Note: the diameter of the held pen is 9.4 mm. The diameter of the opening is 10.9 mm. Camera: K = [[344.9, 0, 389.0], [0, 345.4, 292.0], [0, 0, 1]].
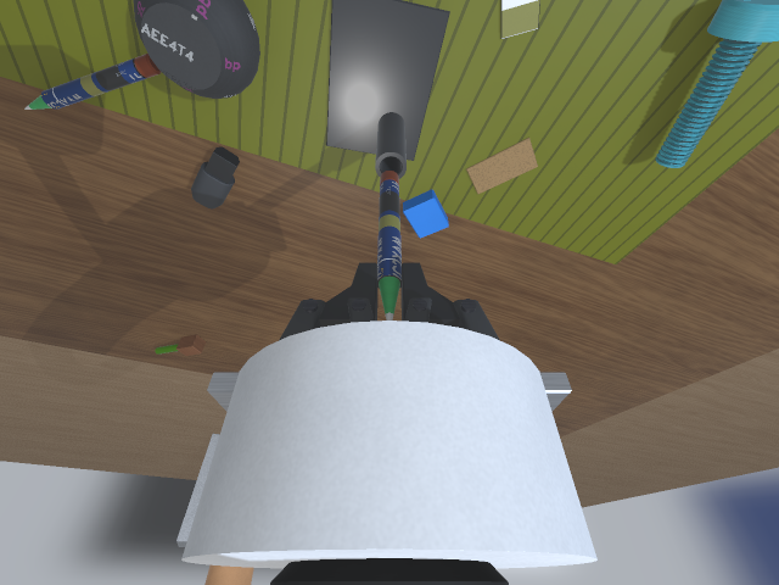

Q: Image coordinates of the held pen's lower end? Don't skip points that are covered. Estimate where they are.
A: (389, 177)
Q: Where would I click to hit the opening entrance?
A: (390, 167)
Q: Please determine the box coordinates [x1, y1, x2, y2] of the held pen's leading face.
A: [382, 171, 396, 184]
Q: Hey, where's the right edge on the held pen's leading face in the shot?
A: (396, 178)
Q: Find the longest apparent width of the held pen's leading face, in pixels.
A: 15
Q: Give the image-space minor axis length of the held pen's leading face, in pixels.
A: 13
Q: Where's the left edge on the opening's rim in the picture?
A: (380, 167)
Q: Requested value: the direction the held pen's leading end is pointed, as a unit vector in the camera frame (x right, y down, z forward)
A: [0.00, -0.76, 0.65]
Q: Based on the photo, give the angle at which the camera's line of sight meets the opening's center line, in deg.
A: 29
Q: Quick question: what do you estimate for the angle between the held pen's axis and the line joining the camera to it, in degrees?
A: 31
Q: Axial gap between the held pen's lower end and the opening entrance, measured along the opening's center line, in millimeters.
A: 6.9 mm
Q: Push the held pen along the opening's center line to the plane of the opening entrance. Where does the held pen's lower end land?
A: (389, 170)
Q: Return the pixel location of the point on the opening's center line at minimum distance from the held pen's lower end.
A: (390, 174)
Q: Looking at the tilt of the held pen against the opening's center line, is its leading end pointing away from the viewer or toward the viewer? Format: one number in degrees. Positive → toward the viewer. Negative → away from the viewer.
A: 1
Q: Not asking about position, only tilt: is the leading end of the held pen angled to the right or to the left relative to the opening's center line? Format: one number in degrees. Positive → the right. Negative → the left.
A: -1
